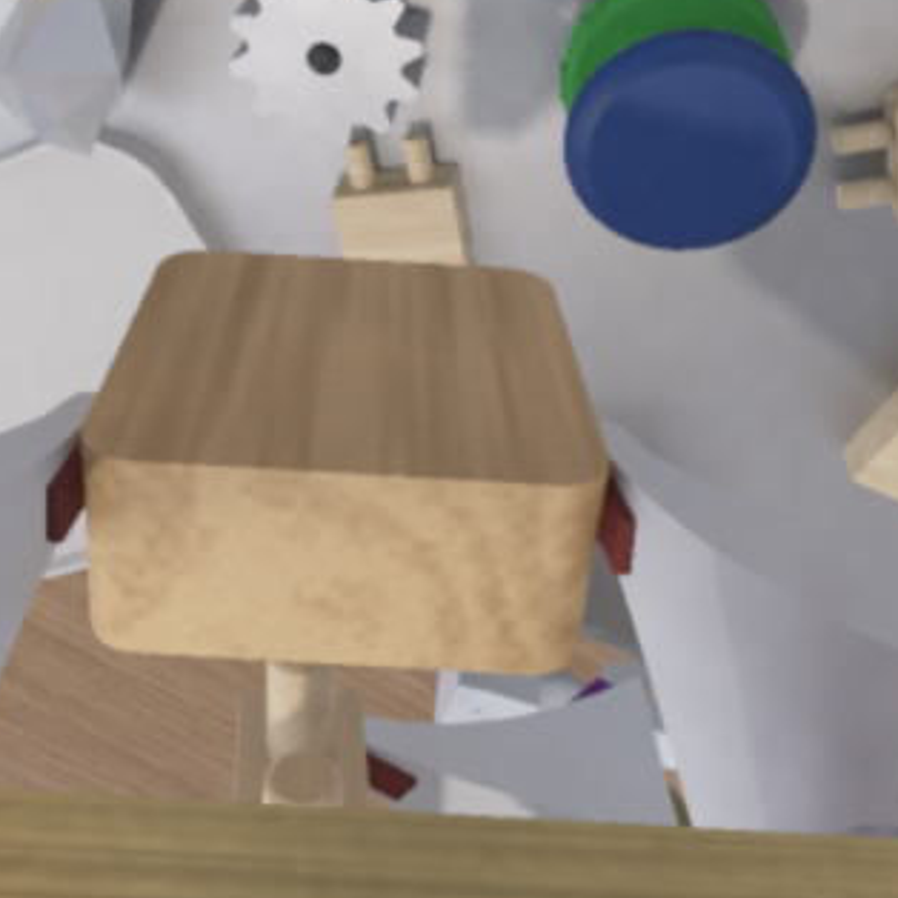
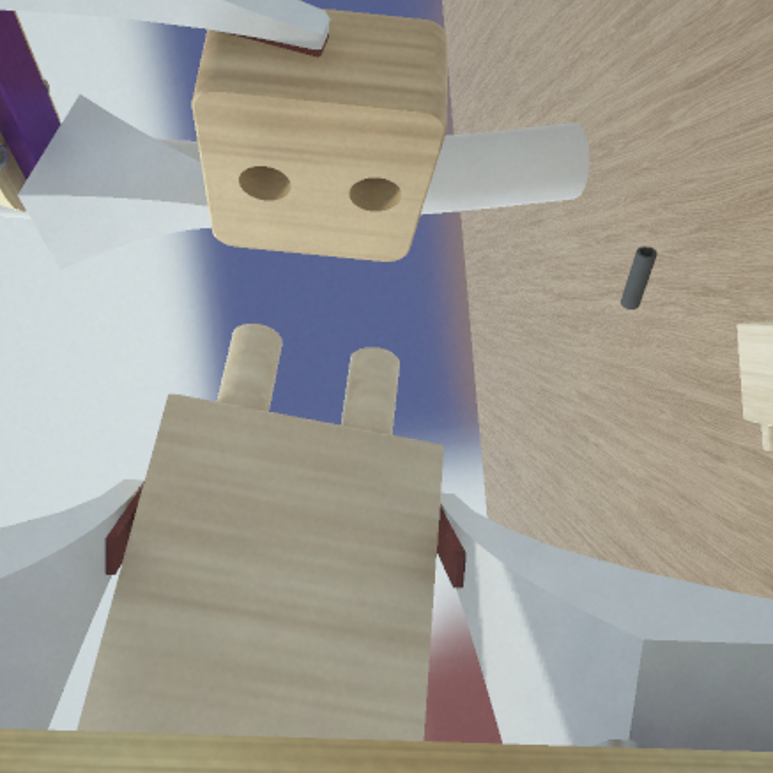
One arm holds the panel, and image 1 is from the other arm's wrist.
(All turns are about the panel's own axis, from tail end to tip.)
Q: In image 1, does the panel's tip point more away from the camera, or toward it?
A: Toward
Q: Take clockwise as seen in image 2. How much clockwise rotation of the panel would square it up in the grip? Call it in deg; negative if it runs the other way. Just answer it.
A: -5
